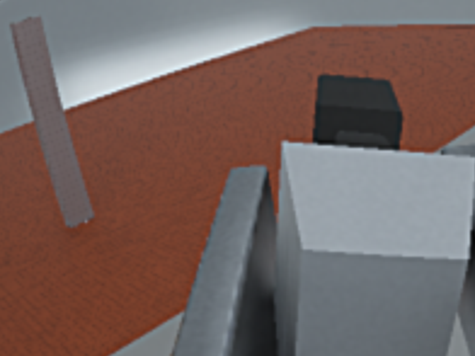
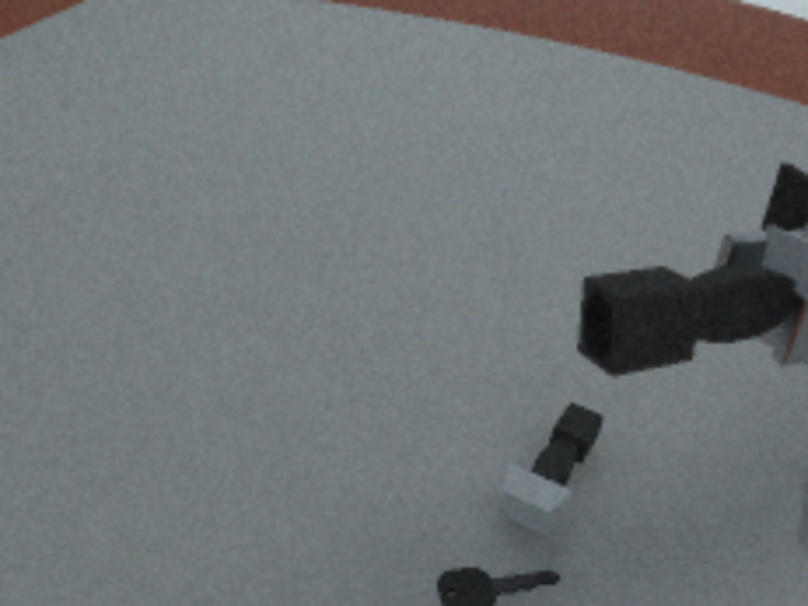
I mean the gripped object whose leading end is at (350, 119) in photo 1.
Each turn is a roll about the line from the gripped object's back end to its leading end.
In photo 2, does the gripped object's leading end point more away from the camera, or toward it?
Toward

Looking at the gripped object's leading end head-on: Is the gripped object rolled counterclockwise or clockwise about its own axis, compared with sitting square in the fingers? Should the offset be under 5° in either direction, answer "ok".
Counterclockwise
